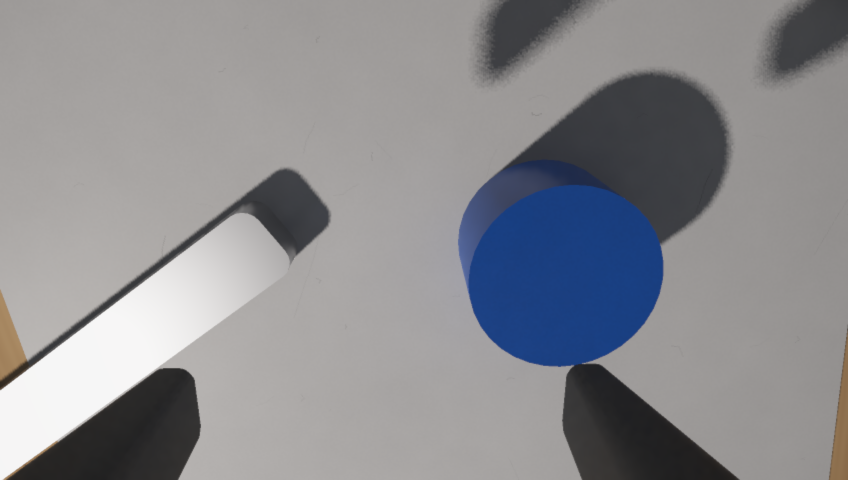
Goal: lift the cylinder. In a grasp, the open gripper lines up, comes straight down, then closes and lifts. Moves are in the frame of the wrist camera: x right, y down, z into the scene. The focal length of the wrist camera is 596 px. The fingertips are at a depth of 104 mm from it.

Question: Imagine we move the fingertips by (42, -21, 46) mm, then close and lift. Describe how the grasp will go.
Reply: It's held firmly, and lifts cleanly.

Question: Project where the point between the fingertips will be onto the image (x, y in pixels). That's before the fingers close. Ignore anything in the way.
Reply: (560, 267)

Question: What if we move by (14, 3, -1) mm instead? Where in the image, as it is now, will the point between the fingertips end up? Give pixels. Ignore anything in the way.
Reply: (463, 418)

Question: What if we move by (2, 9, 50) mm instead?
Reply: (401, 385)
